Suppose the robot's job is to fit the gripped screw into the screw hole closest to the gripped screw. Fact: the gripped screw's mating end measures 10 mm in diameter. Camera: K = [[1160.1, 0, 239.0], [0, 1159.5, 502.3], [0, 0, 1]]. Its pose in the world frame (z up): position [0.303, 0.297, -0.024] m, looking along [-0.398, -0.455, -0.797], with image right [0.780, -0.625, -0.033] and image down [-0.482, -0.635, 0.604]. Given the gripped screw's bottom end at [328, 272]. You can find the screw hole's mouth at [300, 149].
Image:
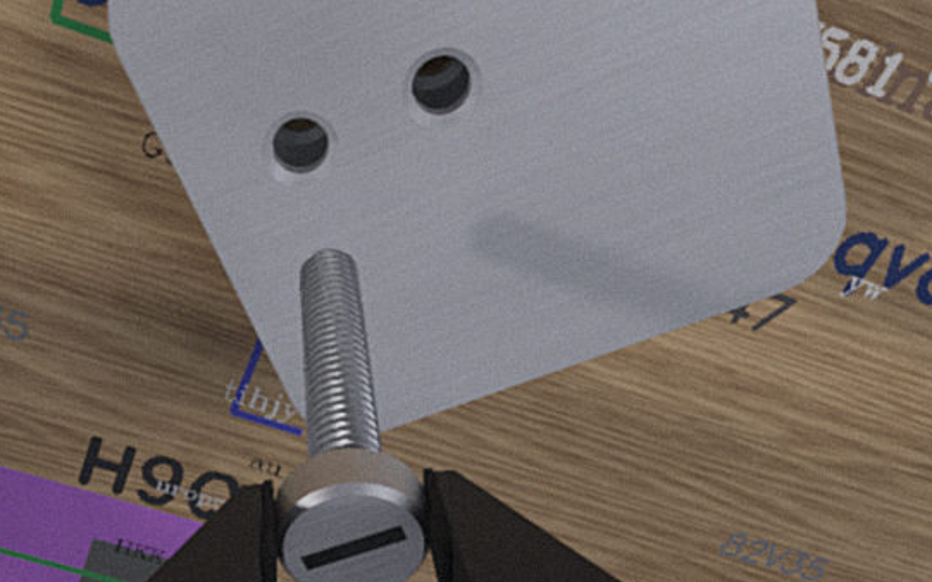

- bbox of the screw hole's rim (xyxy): [272, 121, 329, 177]
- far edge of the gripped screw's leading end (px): [329, 298]
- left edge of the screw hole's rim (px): [272, 151]
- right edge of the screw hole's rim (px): [329, 147]
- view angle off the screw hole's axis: 20°
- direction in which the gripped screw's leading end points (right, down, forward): [0.01, -0.65, 0.76]
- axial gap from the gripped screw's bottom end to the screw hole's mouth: 37.9 mm
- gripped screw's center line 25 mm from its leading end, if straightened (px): [333, 348]
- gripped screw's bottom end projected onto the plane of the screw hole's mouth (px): [323, 184]

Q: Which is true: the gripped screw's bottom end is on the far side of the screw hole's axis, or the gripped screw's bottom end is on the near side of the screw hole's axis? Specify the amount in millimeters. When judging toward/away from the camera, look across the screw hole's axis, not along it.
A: 7.0 mm to the far side

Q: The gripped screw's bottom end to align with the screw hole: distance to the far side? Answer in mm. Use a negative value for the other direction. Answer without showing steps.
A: -7.0

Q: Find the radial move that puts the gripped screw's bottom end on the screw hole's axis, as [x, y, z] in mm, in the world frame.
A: [0.7, 8.0, 0.0]

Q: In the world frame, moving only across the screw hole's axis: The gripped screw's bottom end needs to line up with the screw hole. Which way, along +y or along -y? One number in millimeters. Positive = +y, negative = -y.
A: 8.0

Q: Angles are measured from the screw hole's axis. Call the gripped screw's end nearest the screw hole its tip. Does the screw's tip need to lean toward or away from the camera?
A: It needs to lean away from the camera.

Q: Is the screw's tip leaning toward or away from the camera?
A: It's leaning toward the camera.

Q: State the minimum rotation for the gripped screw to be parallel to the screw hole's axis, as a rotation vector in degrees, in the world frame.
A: [-3, 1, 0]

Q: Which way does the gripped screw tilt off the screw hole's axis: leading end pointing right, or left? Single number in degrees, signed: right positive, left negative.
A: -1

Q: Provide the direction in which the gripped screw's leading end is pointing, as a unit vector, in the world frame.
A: [0.02, 0.06, -1.00]
